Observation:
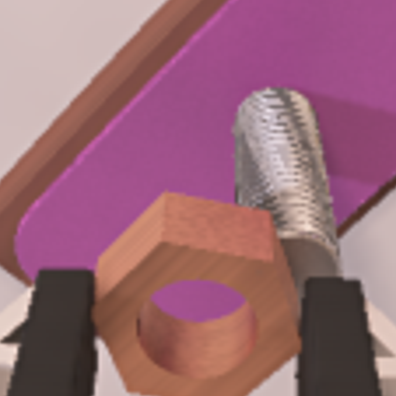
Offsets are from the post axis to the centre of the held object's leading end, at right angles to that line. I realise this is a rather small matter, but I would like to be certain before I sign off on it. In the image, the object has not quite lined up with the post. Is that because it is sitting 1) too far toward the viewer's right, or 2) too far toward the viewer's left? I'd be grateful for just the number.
2

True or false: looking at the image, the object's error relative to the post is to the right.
False

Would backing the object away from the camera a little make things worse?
No

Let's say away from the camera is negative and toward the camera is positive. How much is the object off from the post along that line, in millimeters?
+1.2 mm
